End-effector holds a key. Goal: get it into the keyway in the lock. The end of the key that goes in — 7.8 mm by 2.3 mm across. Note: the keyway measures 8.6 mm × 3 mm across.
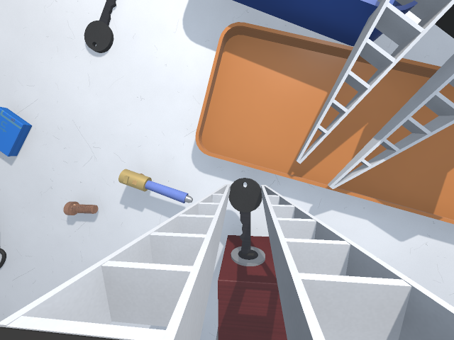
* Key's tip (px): (244, 253)
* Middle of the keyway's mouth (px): (248, 254)
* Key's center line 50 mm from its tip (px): (245, 181)
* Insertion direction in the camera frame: [0.00, 1.00, 0.09]
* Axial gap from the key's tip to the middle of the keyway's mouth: 0 mm
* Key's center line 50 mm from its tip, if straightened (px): (245, 182)
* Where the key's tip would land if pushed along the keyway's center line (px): (244, 254)
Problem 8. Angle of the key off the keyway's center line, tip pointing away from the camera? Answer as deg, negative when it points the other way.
-9
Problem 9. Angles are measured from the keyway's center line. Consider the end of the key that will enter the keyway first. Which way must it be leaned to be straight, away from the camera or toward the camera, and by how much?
Away from the camera, 9°
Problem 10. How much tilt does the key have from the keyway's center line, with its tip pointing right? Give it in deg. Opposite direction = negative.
0
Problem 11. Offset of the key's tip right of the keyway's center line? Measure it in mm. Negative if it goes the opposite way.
-2
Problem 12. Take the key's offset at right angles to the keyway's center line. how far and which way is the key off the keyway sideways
2 mm left
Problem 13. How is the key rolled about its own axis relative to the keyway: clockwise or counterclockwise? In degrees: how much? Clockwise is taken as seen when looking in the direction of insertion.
Hard to tell from this view: probably between 48° clockwise and 9° clockwise. I'd look again from closer, or from another side.
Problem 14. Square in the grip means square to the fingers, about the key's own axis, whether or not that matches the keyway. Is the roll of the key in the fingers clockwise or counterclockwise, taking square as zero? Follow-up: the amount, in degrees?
Hard to tell from this view: probably between 53° clockwise and 14° clockwise. I'd look again from closer, or from another side.
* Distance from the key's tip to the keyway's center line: 2 mm
